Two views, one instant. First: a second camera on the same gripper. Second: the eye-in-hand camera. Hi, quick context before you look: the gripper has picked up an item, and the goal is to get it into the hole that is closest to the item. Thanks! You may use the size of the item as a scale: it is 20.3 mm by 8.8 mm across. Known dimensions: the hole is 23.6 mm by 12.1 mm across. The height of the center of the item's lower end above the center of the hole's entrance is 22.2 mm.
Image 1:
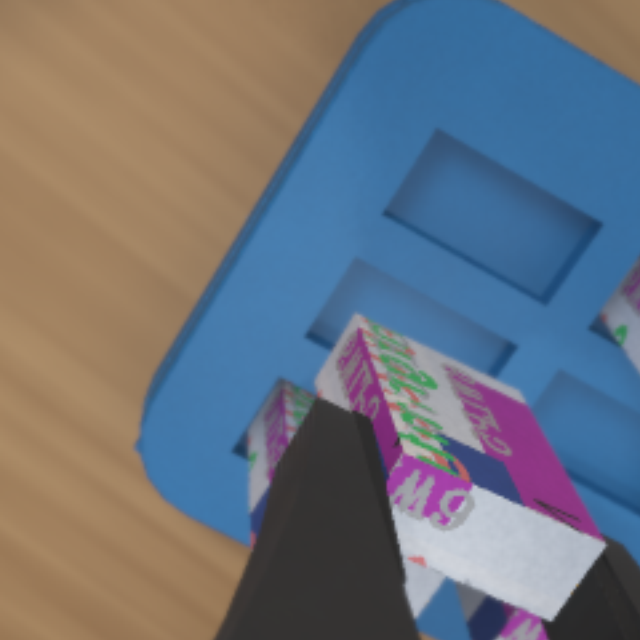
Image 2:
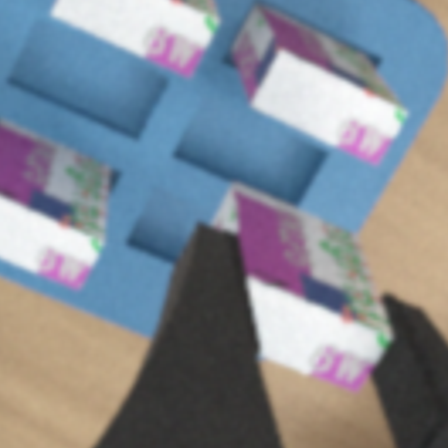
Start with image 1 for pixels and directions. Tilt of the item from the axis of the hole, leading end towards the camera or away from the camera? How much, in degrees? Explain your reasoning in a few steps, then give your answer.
Leading end at [417, 386]
30 mm back along its center line: [480, 540]
If it were straight, that would be at [462, 531]
The difference has a component of 13.8 px away from the camera
At about 10.2 px/mm, that's 13.8 / 10.2 = 1.4 mm
Its rear end leans asin(1.4 / 30) = 3° that way, so its leading end points towards the camera
Answer: 3 degrees towards
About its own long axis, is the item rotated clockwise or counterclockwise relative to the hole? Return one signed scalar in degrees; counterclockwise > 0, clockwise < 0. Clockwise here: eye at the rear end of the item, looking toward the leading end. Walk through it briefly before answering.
Across its leading end, its midline runs from [396, 419] to [438, 352]
Matched to the hole, that would run from [395, 418] to [439, 352]
So it's rolled about 2° counterclockwise
Answer: 2
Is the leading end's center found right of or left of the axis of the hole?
Left
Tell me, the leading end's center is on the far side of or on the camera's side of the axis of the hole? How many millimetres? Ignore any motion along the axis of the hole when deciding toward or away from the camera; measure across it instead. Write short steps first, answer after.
Image 1: leading end at [417, 386], hole at [411, 341]
Image 2: leading end at [283, 233], hole at [251, 154]
Let g be the gap along the axis, d the offset away from image 1's camera, and s the offset to the right in image 1
s ≈ -0.9 mm
In image 1 it looks 4.7 mm out along the axis: 0.4 g + 0.92 d + 0.01 s = 4.7
In image 2 it looks 12.5 mm out along the axis: 0.38 g - 0.92 d + 0.1 s = 12.5
Solving: g = 22.2 mm, d = -4.5 mm
Answer: 4.5 mm to the camera's side
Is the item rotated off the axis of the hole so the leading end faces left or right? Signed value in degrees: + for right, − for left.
-2
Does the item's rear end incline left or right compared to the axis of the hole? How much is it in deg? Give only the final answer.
2 degrees right
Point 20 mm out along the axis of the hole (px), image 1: [434, 411]
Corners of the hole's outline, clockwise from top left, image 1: [355, 256], [518, 346], [465, 423], [303, 337]
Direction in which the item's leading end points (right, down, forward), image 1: [-0.05, -0.38, 0.92]
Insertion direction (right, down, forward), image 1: [0.00, -0.35, 0.94]
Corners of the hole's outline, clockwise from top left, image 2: [204, 93], [330, 152], [295, 211], [171, 156]
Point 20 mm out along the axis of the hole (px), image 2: [265, 203]
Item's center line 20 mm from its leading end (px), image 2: [294, 297]
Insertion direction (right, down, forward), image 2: [0.00, -0.35, 0.94]
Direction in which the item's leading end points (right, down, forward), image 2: [0.06, -0.33, 0.94]
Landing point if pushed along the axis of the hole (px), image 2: [265, 175]
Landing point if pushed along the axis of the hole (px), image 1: [393, 311]
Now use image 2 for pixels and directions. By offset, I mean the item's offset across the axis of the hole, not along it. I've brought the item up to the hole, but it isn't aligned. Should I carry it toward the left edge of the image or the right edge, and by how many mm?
The left edge, 1.3 mm
